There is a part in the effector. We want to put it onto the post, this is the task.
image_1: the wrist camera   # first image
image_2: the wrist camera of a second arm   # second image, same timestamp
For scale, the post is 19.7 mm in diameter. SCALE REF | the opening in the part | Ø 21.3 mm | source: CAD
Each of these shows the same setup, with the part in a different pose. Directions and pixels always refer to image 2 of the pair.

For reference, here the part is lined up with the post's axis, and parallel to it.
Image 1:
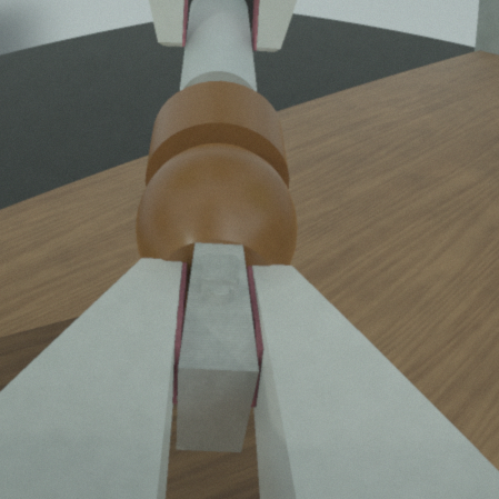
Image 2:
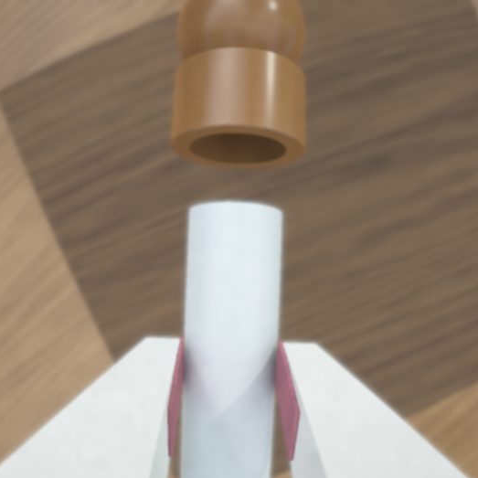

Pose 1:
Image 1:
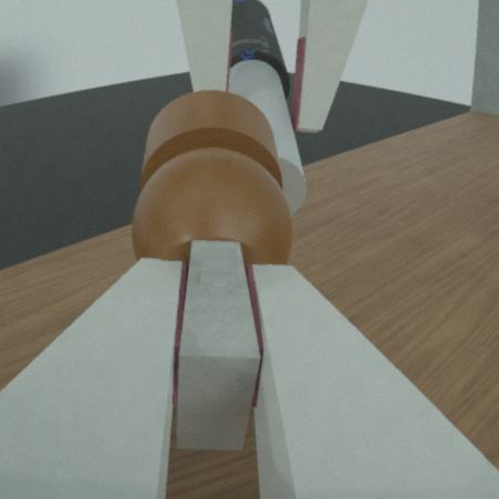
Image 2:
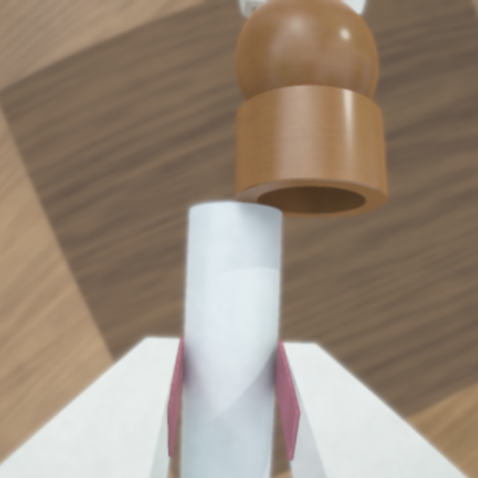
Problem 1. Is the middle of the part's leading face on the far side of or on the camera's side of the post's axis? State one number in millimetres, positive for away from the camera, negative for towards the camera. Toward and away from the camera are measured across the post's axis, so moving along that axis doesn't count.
-9.7
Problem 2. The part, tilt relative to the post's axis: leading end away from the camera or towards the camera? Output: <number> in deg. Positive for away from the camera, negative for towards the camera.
-2
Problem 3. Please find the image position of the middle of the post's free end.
(235, 212)
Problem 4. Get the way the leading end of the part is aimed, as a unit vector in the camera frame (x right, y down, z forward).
[-0.02, 1.00, 0.01]

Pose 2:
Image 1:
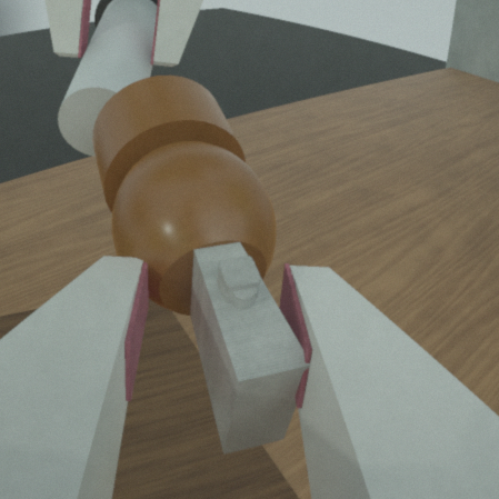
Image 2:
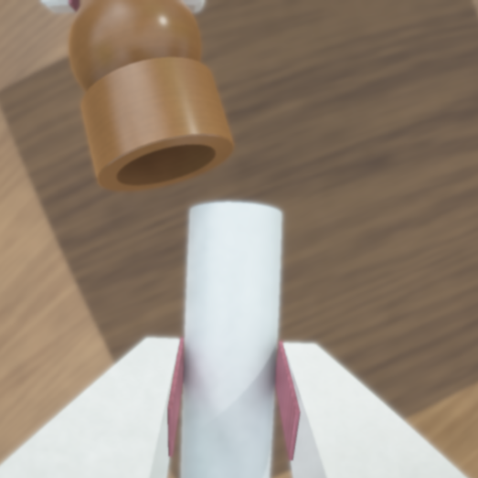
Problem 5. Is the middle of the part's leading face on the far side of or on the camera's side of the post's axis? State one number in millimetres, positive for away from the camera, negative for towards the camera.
-4.1
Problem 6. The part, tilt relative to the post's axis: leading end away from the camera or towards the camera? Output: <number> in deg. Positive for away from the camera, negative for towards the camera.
-2
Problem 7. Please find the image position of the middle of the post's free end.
(235, 212)
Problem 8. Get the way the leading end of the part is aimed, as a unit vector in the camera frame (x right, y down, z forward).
[0.26, 0.97, 0.02]
